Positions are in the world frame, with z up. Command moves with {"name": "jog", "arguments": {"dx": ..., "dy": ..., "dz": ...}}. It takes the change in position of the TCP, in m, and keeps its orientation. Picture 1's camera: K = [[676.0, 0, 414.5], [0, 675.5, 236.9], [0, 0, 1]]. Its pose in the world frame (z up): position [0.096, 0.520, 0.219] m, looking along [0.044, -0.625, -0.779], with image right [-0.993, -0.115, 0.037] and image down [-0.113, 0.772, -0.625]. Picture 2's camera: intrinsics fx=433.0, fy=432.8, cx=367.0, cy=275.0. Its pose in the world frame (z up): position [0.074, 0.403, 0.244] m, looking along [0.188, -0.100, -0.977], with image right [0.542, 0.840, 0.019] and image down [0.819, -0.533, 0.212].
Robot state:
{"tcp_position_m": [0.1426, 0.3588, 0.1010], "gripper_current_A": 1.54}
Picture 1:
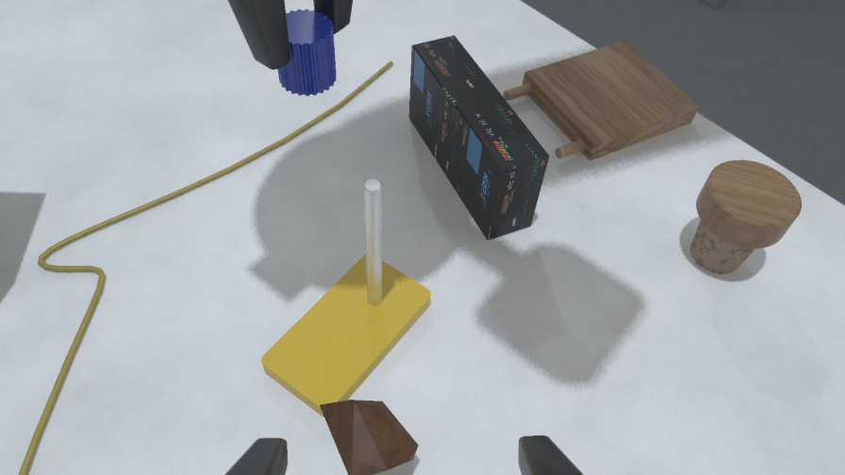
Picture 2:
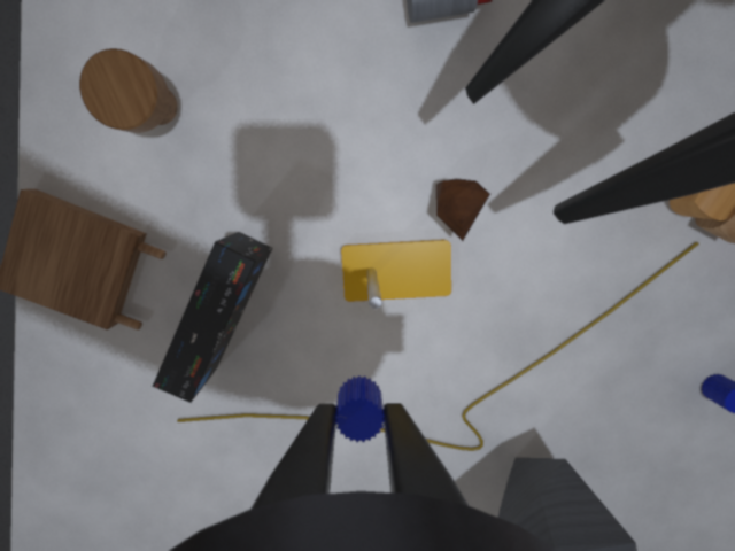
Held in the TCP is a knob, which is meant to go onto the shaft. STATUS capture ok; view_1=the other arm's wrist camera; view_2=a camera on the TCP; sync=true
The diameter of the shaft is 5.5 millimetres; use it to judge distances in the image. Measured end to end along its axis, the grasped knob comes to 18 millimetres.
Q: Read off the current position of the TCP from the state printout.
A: [0.1426, 0.3588, 0.1010]
